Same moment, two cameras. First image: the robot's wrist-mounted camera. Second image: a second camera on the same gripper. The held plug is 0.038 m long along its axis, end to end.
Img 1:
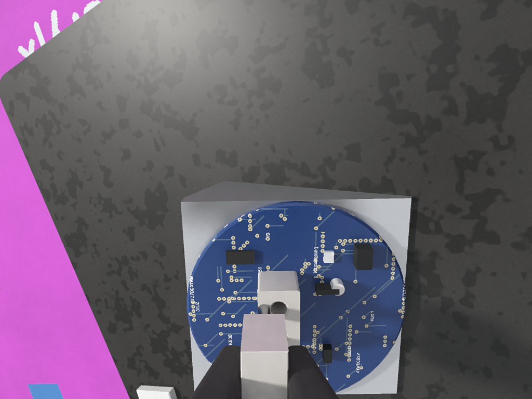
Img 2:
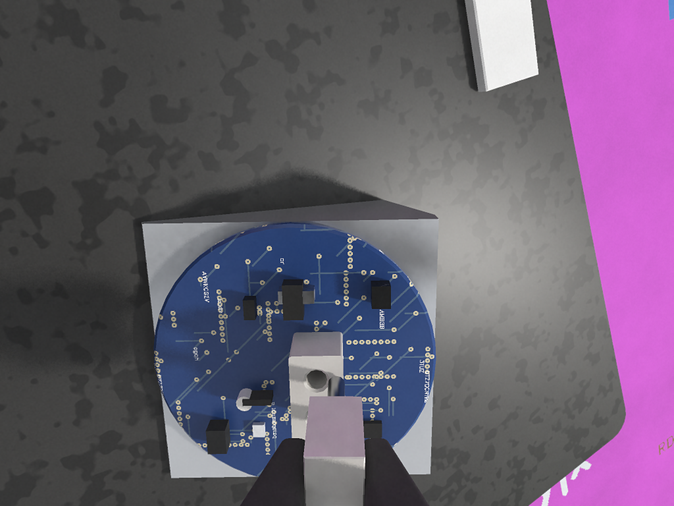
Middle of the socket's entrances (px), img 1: (279, 324)
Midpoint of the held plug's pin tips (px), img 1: (263, 325)
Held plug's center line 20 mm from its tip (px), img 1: (264, 356)
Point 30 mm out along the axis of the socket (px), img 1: (282, 380)
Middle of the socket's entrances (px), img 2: (317, 399)
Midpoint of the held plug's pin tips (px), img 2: (336, 401)
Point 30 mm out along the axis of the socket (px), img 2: (312, 467)
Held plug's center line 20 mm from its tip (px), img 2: (335, 448)
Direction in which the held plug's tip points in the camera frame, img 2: [0.01, -0.32, 0.95]
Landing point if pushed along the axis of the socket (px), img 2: (336, 400)
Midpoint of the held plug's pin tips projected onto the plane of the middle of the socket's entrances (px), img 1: (263, 324)
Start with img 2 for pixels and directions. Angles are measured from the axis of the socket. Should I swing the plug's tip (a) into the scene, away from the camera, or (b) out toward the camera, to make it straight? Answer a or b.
a
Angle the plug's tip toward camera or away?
away
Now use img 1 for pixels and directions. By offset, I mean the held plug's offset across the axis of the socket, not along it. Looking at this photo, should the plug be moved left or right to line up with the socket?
It should be moved right.
